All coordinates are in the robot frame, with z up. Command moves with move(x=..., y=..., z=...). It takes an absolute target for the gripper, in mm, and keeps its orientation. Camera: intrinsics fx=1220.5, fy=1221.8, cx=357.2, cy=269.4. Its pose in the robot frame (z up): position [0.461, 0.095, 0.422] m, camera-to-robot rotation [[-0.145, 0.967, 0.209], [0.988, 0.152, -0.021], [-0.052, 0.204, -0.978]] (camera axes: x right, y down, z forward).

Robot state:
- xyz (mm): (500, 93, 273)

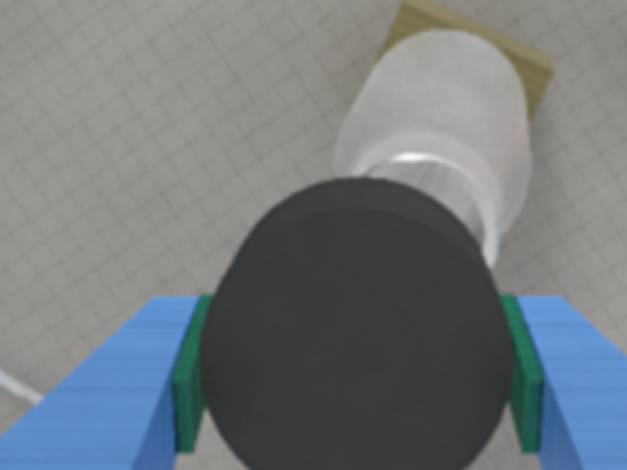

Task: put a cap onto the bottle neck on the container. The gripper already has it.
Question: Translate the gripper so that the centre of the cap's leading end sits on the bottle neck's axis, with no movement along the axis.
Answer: move(x=508, y=98, z=272)
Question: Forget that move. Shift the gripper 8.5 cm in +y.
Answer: move(x=500, y=178, z=273)
